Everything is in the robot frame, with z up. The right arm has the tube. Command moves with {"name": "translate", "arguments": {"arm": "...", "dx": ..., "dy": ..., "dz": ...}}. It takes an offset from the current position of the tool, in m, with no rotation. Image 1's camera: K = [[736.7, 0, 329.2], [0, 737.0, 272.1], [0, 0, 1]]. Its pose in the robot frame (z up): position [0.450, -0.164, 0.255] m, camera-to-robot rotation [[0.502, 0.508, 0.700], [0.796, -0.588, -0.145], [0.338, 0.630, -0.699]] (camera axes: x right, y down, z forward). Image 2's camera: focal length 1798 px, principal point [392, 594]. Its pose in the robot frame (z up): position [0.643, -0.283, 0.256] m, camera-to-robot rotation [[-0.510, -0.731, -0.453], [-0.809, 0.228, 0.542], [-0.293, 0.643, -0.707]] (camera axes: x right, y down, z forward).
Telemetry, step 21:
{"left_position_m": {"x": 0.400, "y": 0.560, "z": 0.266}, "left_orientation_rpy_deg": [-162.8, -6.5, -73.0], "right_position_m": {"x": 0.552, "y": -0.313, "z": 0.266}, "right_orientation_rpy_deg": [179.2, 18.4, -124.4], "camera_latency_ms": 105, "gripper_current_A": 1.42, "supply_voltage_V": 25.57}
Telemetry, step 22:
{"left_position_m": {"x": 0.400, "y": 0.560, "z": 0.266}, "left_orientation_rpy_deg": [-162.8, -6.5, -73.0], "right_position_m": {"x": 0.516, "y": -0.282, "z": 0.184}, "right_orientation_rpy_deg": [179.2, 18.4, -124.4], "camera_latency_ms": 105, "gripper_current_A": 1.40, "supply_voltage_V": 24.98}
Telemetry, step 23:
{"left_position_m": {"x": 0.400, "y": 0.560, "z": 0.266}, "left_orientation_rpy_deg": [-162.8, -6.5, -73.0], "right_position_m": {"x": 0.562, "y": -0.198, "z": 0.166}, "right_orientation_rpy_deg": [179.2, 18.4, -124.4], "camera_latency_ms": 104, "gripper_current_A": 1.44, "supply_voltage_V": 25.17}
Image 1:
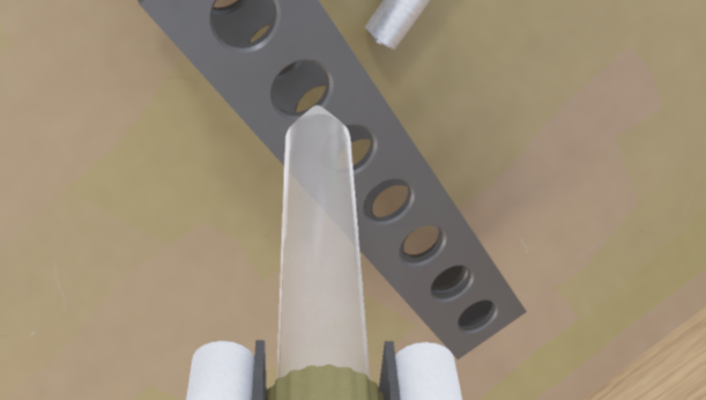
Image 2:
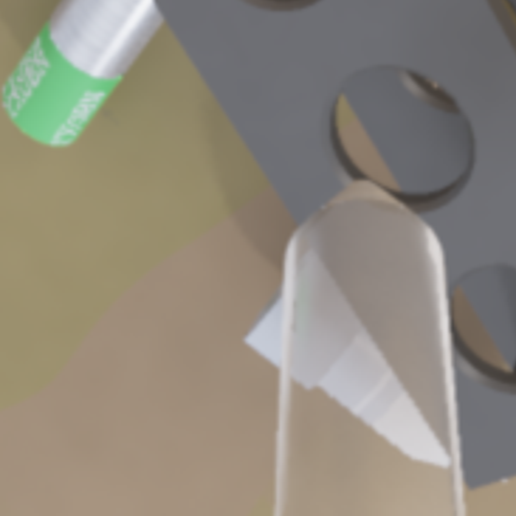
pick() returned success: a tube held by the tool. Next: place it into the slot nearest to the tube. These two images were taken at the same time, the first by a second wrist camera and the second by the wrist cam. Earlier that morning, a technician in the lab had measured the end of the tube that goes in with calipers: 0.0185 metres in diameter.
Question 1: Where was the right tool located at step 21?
{"x": 0.552, "y": -0.313, "z": 0.266}
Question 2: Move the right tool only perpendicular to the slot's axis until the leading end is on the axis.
{"name": "translate", "arguments": {"arm": "right", "dx": 0.000, "dy": 0.000, "dz": 0.000}}
